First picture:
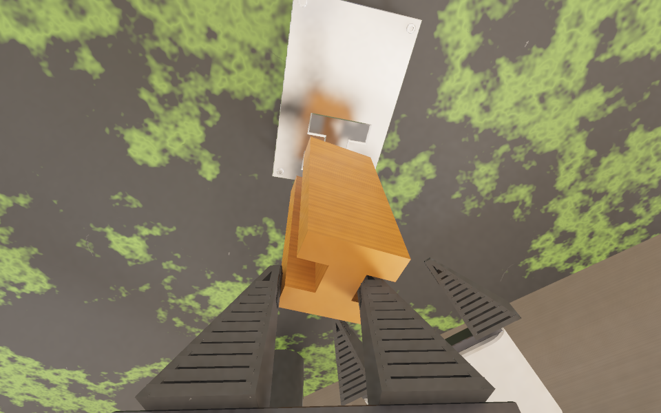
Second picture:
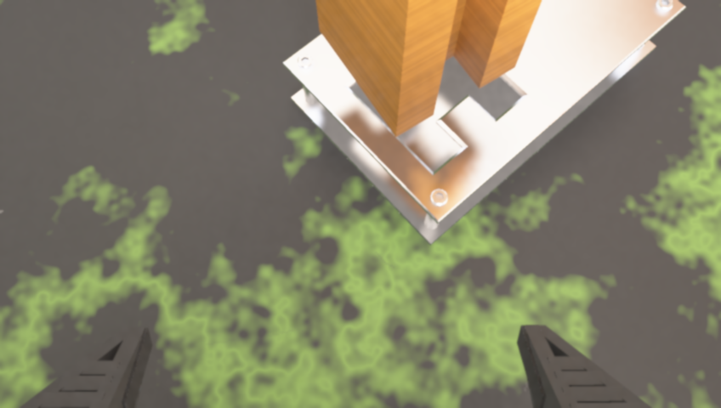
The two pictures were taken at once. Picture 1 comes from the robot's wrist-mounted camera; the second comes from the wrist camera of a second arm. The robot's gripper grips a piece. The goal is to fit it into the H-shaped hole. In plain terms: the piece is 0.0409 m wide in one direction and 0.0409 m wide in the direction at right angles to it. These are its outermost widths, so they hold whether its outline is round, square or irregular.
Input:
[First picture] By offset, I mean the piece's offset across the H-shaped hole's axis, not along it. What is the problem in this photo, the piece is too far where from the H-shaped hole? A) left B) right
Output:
A
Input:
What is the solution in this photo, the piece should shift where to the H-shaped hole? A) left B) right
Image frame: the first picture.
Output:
B
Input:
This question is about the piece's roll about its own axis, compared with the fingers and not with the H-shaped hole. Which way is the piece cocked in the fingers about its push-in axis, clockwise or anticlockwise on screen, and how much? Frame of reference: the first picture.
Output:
clockwise, 20°
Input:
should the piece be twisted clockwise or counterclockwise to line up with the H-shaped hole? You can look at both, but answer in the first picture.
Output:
counterclockwise
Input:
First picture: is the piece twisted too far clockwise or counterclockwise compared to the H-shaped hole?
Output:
clockwise
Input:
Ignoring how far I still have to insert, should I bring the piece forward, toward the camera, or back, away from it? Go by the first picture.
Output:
I should bring it forward.
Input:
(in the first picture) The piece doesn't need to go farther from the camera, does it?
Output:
No, it doesn't.
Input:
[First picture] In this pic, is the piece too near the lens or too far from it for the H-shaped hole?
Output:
Too far
